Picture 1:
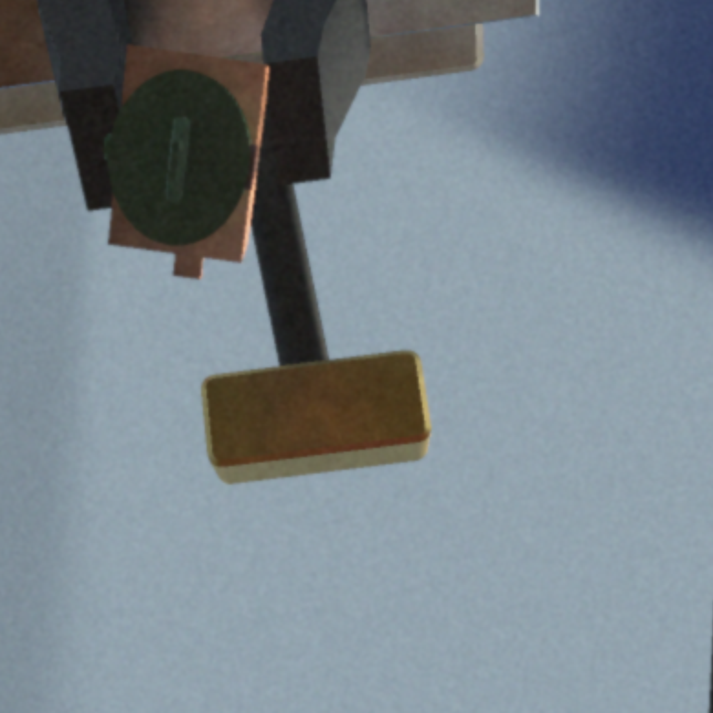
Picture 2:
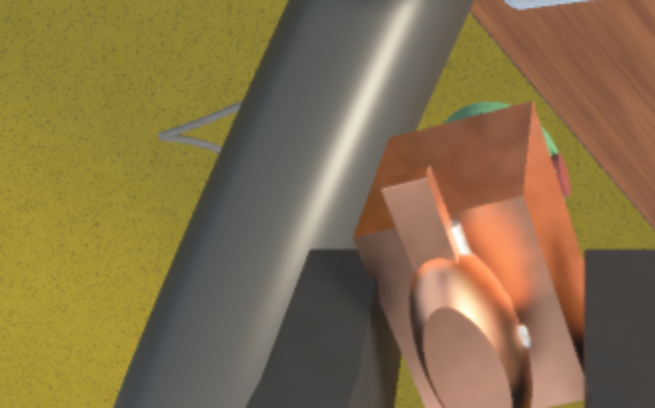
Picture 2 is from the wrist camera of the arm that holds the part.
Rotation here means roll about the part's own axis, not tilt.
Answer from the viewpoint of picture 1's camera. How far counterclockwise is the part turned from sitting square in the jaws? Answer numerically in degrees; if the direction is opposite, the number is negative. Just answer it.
-15

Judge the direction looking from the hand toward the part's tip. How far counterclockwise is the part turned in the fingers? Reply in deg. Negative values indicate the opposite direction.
15

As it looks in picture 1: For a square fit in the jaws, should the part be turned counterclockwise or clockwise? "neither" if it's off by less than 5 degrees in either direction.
Counterclockwise

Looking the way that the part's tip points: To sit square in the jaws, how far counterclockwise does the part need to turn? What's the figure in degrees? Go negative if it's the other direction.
-15
